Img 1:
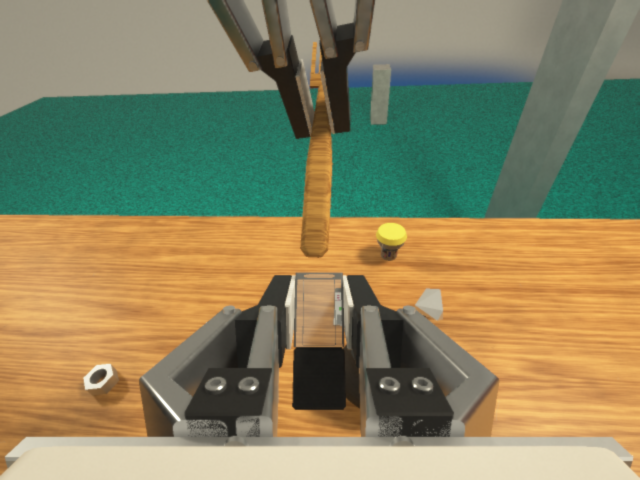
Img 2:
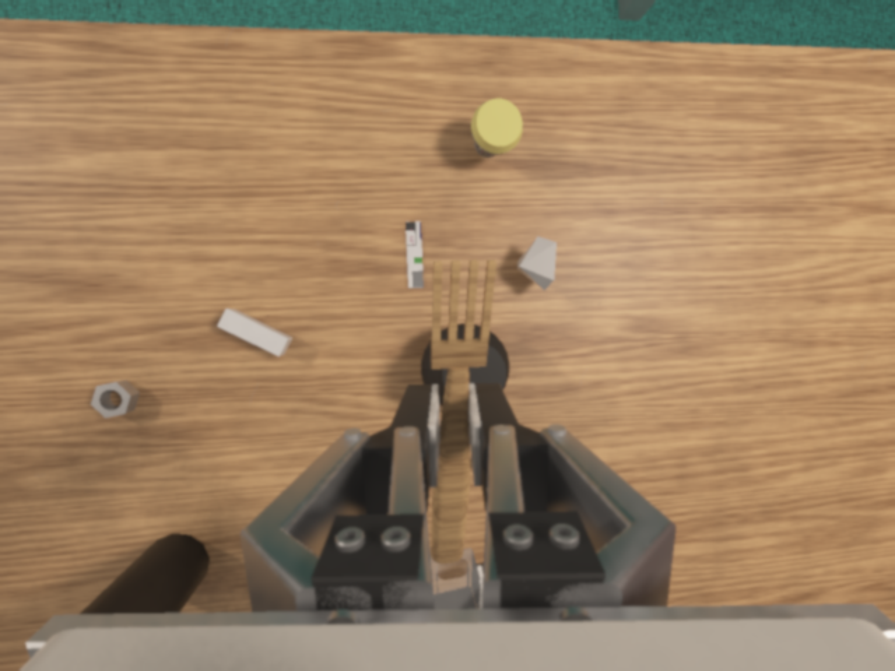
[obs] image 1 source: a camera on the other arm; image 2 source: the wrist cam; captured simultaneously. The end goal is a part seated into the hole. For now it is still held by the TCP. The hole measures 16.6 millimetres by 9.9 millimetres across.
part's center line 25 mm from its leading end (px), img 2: [448, 526]
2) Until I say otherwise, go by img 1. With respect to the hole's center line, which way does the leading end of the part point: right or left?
left
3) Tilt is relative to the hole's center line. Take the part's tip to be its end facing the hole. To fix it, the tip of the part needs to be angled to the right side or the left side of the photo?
It needs to be angled to the right side.
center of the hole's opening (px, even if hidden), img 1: [319, 276]
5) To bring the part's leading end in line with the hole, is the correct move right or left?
right
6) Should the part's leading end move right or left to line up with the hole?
right
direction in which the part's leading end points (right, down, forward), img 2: [-0.03, 0.83, 0.55]
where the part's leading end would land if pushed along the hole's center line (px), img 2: [447, 570]
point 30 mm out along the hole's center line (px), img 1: [319, 223]
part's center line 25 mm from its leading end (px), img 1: [316, 213]
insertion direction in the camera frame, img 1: [0.00, 0.95, -0.31]
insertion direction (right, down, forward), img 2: [0.02, 0.83, 0.56]
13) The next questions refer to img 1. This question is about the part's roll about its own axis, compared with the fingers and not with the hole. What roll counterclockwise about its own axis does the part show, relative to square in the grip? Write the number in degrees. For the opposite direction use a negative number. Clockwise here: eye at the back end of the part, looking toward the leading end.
8
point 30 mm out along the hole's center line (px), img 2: [451, 532]
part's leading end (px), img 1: [313, 256]
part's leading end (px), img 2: [446, 558]
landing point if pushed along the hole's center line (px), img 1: [313, 276]
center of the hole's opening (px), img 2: [452, 568]
